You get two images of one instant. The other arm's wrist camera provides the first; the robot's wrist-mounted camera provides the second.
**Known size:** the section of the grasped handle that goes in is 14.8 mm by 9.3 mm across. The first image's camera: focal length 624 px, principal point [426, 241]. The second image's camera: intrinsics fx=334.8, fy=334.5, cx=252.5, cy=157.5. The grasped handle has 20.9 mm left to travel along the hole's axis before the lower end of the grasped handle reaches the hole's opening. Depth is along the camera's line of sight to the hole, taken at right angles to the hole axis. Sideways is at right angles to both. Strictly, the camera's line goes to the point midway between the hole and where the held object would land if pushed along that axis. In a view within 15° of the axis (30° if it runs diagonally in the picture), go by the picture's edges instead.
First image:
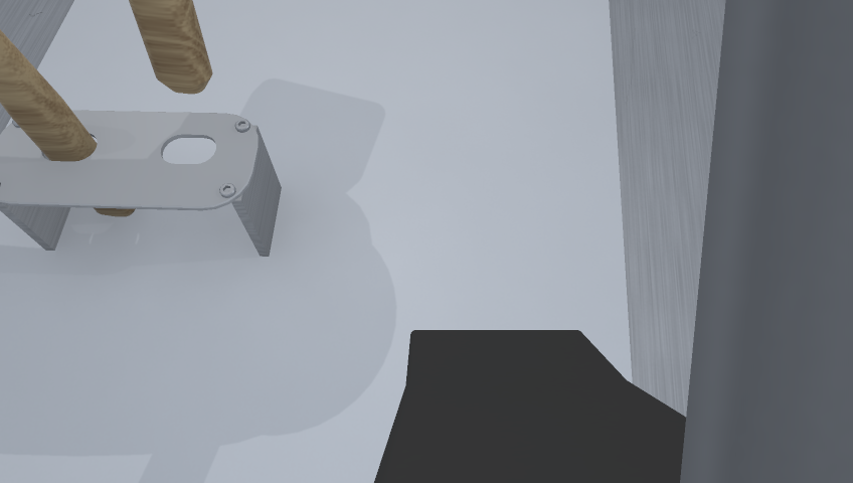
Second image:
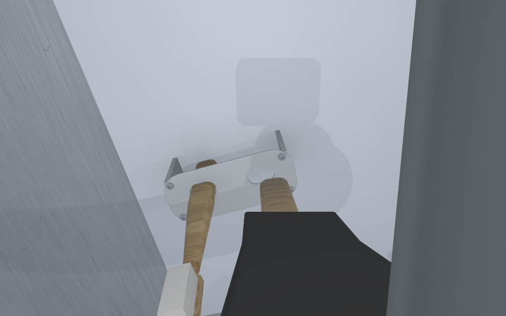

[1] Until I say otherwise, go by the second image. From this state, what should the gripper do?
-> Tilt the grasped handle's rear end 14.1 degrees further from the camera, pivoting on its leading end. Roll it 7.4 degrees anticlockwise, as seen from its rear end. Move the grasped handle 6 mm to the left and 5 mm further from the camera. Then push it straight in.

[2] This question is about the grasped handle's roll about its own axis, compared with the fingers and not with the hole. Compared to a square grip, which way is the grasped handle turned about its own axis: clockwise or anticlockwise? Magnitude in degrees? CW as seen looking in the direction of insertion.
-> anticlockwise, 7.9 degrees
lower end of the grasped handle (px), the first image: [188, 87]
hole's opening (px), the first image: [188, 149]
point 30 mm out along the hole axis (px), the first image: [146, 75]
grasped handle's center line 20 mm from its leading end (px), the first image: [166, 16]
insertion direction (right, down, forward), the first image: [0.01, 0.49, 0.87]
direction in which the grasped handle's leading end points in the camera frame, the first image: [0.00, 0.68, 0.73]
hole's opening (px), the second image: [261, 175]
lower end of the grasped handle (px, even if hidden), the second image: [273, 184]
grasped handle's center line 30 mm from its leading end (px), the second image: [277, 204]
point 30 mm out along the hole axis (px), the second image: [265, 204]
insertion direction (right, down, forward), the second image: [-0.05, -0.44, 0.90]
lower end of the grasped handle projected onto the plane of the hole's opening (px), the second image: [269, 166]
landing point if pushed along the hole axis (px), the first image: [213, 137]
